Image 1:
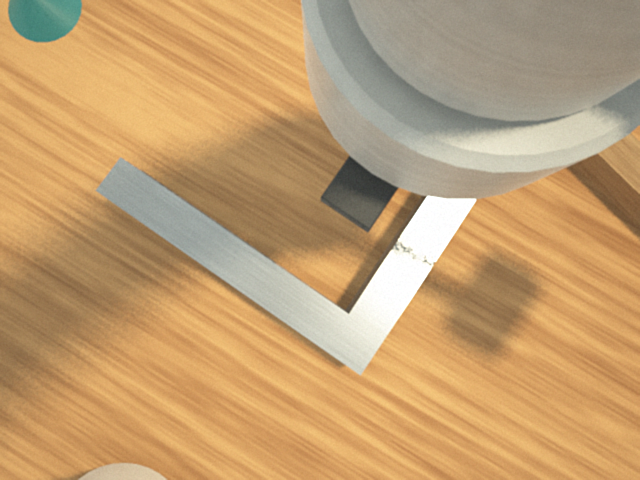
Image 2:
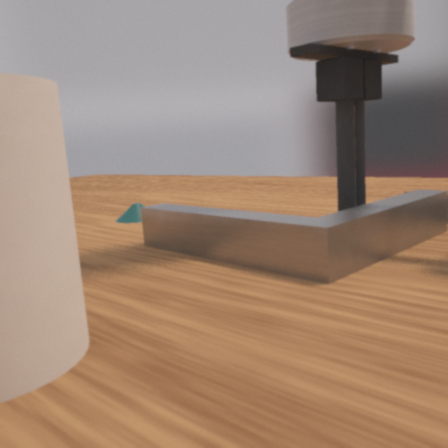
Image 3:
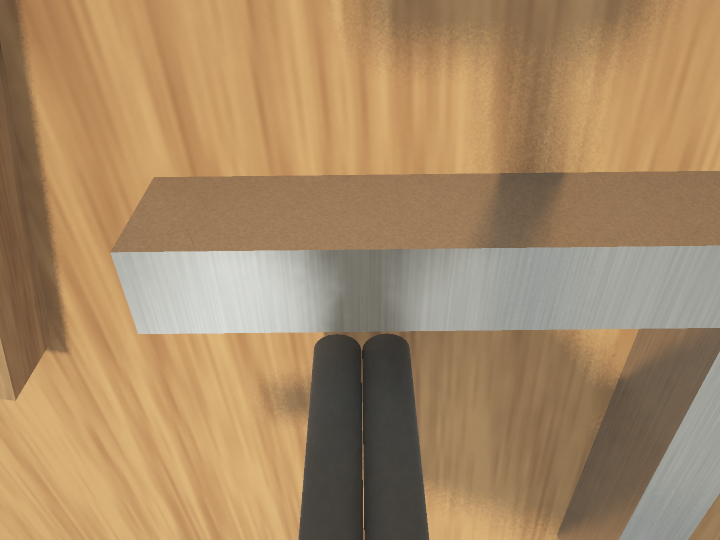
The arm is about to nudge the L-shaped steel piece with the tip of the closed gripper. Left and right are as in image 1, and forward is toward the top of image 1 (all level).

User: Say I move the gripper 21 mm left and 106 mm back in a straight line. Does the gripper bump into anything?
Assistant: Yes.
